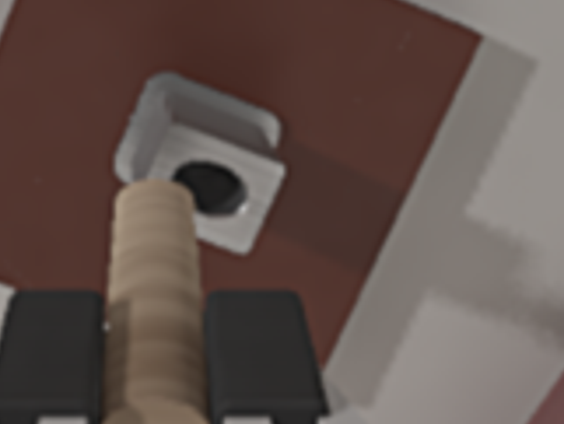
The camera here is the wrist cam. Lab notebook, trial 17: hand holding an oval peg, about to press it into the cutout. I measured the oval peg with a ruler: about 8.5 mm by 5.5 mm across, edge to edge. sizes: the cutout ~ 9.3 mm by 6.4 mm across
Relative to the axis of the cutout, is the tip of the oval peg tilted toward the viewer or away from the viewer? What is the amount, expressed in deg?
toward, 2 degrees
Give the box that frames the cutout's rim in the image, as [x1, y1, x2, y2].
[172, 161, 246, 217]
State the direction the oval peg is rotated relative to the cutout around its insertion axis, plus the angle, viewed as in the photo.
counterclockwise, 23°
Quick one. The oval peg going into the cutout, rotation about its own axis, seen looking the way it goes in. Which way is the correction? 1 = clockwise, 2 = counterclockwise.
1
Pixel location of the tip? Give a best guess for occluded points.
[154, 202]
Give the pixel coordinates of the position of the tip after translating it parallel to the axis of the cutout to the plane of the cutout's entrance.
[150, 174]
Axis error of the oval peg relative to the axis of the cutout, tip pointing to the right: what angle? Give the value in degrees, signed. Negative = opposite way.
3
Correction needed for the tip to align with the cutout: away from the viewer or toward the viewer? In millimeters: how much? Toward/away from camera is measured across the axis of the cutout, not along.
away, 3.4 mm
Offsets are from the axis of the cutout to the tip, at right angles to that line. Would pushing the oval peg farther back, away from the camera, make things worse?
No
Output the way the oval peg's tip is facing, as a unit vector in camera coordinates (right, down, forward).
[0.00, -0.27, 0.96]
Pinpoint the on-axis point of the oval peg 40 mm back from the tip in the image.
[154, 376]
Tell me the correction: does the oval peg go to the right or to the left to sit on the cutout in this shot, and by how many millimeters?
To the right, 6.4 millimeters
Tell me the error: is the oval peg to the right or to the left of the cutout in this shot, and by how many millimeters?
To the left, 6.4 millimeters
